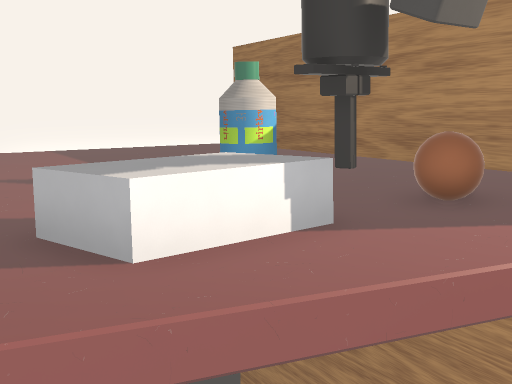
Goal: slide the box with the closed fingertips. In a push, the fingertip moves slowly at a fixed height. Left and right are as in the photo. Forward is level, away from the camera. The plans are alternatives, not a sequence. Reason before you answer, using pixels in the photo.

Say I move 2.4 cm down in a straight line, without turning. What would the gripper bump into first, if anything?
Path of the gripper's tip: [345, 168] to [345, 202]
Height above the table: 4.2 cm to 1.8 cm
Nothing is in the way.
Answer: Nothing

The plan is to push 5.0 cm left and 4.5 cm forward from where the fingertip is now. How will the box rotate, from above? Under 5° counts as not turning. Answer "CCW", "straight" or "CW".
Center of mass: [188, 196]
Path: [345, 168] to [270, 164]
Looking along the push, its line passes 6.5 cm right of the center of mass.
Pushing on the right turns it counterclockwise.
Answer: CCW

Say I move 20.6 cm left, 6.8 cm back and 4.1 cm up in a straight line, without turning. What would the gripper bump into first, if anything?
Path of the gripper's tip: [345, 168] to [3, 114]
Height above the table: 4.2 cm to 8.3 cm
Nothing is in the way.
Answer: Nothing

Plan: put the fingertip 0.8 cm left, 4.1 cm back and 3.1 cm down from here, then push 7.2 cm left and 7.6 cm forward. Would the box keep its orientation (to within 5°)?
Center of mass: [188, 196]
Path: [341, 223] to [231, 208]
Looking along the push, its line passes 3.9 cm right of the center of mass.
Pushing on the right turns it counterclockwise.
Answer: No.

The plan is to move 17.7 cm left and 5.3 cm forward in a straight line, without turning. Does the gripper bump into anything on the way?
Path of the gripper's tip: [345, 168] to [103, 166]
Height above the table: 4.2 cm to 4.2 cm
After 1.9 cm, a finger hits the box at [313, 159].
Answer: Yes

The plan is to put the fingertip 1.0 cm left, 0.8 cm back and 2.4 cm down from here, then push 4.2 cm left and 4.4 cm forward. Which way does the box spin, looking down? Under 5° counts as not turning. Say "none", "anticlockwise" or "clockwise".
Center of mass: [188, 196]
Path: [333, 204] to [269, 197]
Looking along the push, its line passes 5.9 cm right of the center of mass.
Pushing on the right turns it counterclockwise.
Answer: anticlockwise

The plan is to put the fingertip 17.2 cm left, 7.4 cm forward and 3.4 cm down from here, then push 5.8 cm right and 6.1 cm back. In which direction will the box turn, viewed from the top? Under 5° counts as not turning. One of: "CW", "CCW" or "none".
Center of mass: [188, 196]
Path: [116, 206] to [181, 217]
Looking along the push, its line passes 0.1 cm right of the center of mass.
That leaves almost no lever to turn it.
Answer: none

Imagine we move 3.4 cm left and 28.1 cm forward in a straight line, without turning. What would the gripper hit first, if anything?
Path of the gripper's tip: [345, 168] to [280, 145]
Height above the table: 4.2 cm to 4.2 cm
After 2.1 cm, a finger hits the box at [332, 163].
Answer: The box
